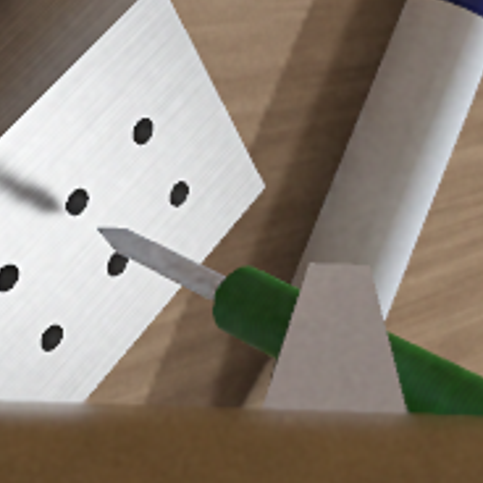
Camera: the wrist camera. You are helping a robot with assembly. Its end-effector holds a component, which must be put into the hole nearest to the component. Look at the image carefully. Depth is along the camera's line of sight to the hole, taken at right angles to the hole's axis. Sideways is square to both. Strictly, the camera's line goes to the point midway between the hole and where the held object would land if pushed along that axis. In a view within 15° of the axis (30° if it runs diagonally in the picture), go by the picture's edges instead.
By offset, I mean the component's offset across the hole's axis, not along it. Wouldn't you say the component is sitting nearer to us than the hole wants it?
No
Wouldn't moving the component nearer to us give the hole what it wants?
Yes
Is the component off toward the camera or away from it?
away
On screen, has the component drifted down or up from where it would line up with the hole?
Down
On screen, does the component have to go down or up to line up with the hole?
Up
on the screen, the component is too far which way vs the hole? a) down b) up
a
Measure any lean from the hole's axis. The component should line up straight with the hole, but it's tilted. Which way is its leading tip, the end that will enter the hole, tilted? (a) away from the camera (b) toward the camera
a
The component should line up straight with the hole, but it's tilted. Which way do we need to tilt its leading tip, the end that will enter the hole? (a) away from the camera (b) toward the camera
b
